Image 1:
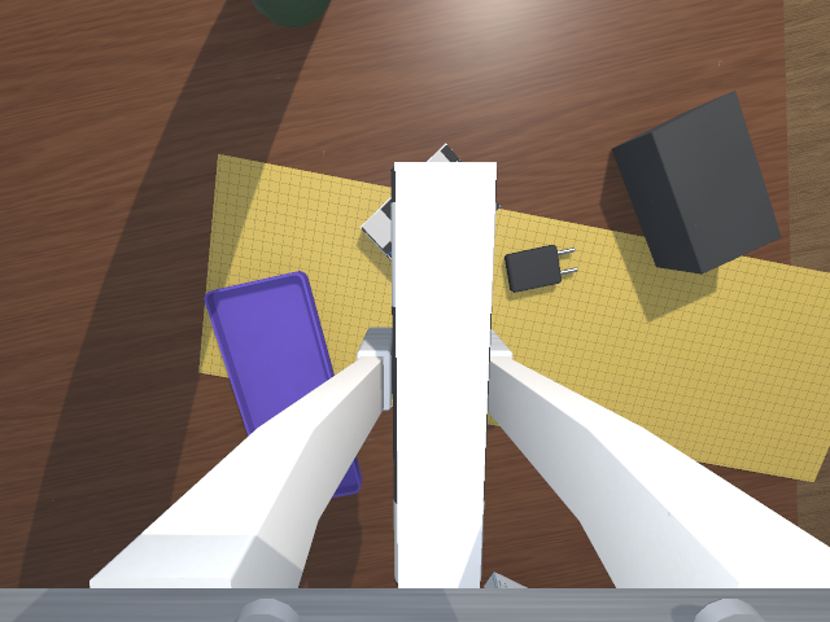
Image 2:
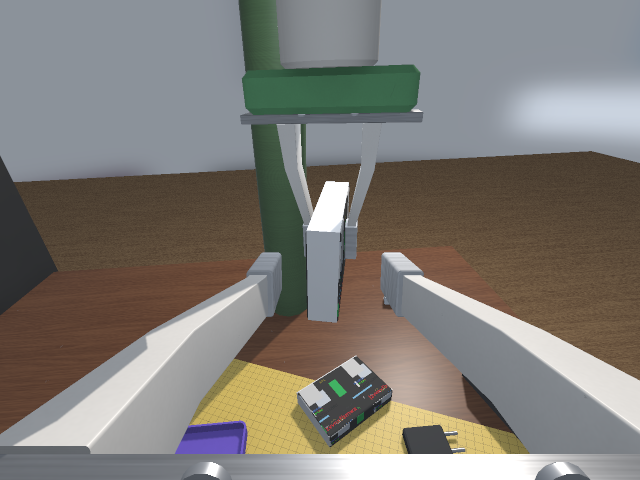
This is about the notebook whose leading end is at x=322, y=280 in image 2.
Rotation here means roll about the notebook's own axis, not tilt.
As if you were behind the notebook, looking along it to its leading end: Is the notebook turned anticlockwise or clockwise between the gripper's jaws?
anticlockwise
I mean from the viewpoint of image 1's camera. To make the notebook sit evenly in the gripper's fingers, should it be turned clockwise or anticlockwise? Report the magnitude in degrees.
2° clockwise
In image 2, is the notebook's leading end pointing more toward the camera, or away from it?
toward
